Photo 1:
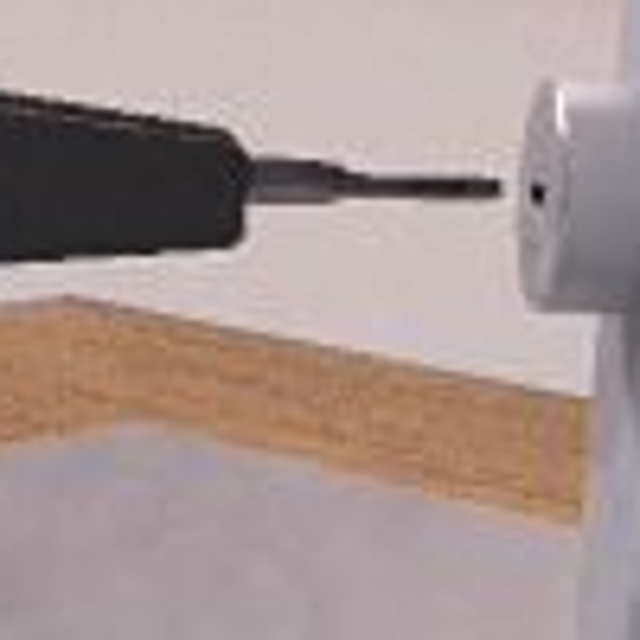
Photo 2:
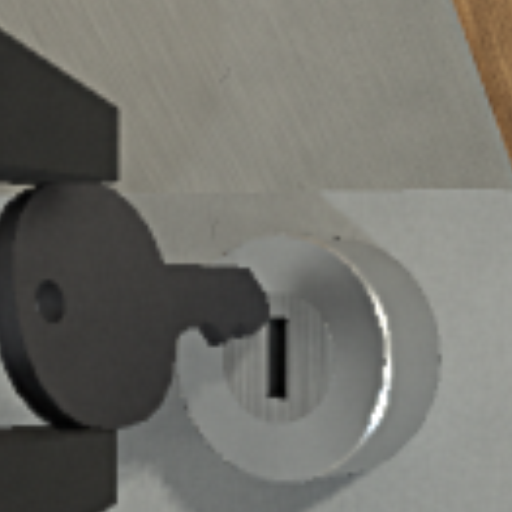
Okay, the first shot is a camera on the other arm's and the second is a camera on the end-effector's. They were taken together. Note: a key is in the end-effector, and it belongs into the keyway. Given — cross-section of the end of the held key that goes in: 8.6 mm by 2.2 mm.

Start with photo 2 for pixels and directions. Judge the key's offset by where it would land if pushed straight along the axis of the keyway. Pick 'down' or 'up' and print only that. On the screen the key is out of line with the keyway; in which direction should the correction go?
down
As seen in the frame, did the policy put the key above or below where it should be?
Above
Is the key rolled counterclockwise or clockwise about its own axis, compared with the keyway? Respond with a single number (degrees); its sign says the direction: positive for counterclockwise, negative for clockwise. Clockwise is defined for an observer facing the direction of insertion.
+12
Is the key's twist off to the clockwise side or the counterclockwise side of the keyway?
counterclockwise
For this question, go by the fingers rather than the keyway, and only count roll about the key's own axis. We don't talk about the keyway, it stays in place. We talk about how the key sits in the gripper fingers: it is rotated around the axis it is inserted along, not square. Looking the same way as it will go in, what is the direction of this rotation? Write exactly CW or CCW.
CCW
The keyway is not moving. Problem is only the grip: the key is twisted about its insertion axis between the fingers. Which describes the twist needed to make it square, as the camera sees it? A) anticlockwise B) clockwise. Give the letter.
B
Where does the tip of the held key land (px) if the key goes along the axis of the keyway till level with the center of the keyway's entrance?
(277, 308)
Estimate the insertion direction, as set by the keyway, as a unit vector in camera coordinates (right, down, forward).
[0.55, 0.01, 0.84]
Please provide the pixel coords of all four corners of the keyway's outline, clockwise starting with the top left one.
(268, 317), (288, 318), (286, 399), (266, 397)
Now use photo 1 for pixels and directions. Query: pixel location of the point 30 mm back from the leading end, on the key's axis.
(253, 182)
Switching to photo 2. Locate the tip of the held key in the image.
(261, 308)
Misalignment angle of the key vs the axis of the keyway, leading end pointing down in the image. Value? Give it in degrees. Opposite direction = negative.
0
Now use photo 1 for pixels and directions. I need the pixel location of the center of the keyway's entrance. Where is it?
(538, 194)
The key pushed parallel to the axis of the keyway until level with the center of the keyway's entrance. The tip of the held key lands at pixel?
(529, 191)
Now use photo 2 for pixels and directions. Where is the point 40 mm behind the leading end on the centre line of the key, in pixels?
(20, 305)
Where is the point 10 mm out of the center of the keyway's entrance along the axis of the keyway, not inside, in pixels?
(230, 360)
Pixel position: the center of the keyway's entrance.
(277, 358)
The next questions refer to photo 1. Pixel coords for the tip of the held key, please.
(500, 189)
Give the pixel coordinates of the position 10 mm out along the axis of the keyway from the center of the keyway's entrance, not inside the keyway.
(455, 189)
